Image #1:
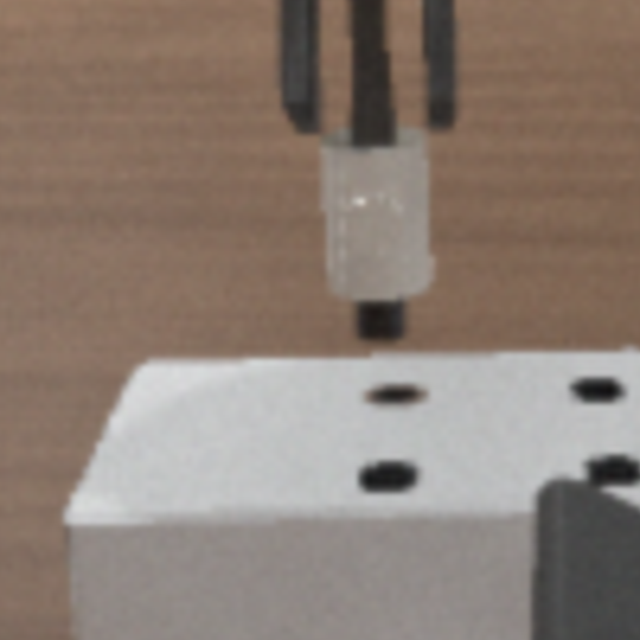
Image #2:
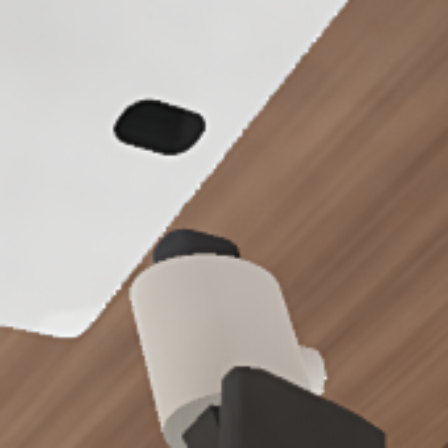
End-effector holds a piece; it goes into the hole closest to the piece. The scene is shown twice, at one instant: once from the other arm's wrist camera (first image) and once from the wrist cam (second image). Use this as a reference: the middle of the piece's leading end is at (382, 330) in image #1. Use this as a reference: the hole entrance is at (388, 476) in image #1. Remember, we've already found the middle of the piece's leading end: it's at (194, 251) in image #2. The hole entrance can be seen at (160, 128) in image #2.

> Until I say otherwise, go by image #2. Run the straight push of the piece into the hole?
Yes. It's lined up and straight, so slide it straight in.

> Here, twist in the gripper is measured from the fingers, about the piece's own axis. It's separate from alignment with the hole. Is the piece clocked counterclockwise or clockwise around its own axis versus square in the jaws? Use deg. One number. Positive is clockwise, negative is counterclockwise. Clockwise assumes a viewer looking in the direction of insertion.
0.0
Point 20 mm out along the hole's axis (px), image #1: (381, 325)
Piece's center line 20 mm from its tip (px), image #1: (375, 171)
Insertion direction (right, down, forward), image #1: [0.02, 0.94, 0.35]
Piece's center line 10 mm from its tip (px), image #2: (214, 321)
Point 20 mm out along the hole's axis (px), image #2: (195, 255)
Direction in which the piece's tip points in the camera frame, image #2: [-0.23, -0.77, 0.60]
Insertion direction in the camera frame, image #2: [-0.23, -0.77, 0.60]
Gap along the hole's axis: 19.4 mm
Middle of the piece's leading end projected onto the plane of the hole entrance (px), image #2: (160, 128)
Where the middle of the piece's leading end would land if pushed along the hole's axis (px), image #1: (388, 476)
